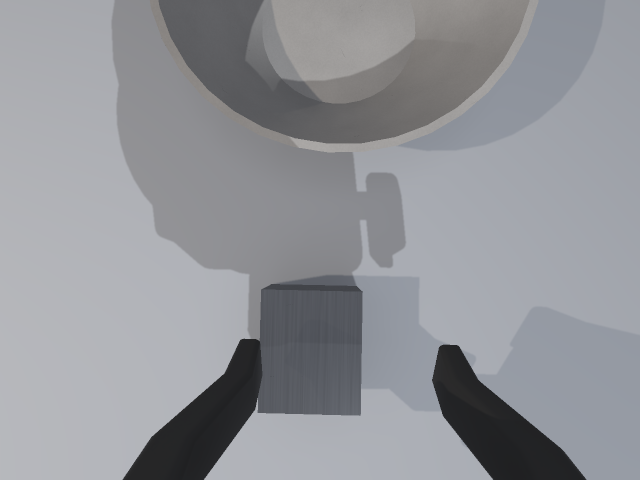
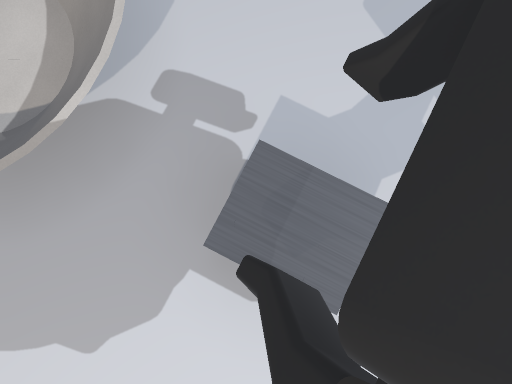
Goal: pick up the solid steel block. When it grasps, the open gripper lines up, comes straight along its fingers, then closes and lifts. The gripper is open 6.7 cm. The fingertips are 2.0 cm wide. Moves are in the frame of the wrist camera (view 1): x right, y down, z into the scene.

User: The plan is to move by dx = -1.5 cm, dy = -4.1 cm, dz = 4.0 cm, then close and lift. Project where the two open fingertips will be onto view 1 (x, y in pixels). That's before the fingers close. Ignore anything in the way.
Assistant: (243, 250) and (380, 253)

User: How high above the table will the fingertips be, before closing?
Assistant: 1.7 cm

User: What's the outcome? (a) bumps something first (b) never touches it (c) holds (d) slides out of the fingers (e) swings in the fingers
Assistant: d
